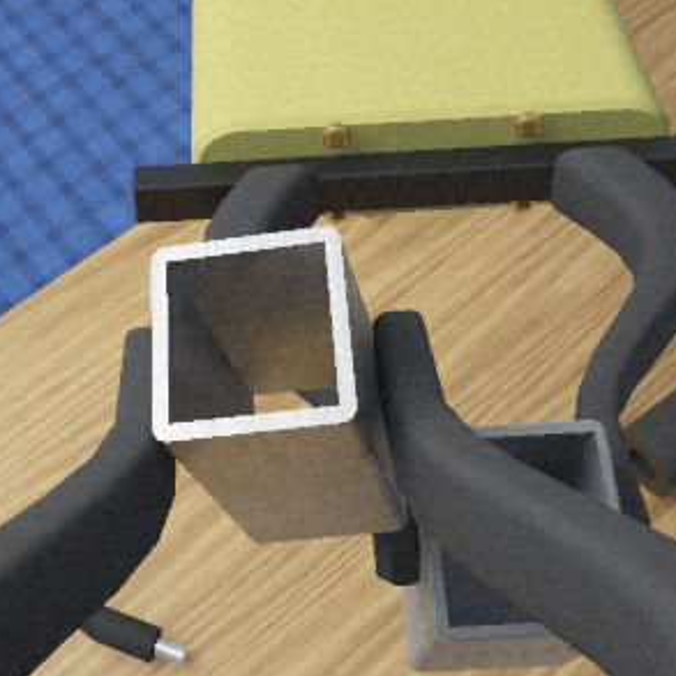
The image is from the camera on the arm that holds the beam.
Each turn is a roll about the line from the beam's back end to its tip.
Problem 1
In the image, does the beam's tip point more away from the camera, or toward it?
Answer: away
